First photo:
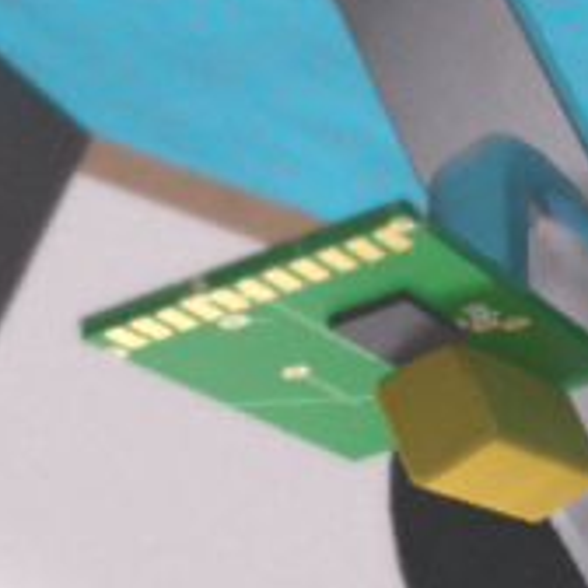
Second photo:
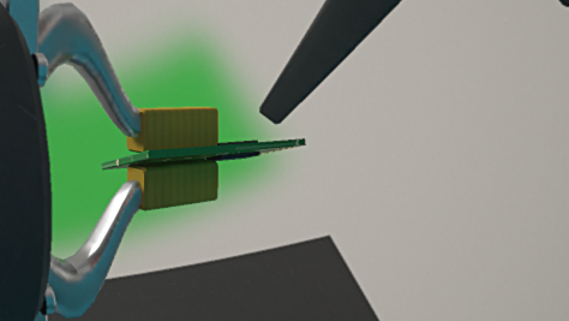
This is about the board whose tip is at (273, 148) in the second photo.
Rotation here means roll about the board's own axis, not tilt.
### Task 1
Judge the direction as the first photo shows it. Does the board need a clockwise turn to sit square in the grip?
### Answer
No

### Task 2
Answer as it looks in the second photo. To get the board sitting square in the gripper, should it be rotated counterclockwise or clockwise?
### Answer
Clockwise
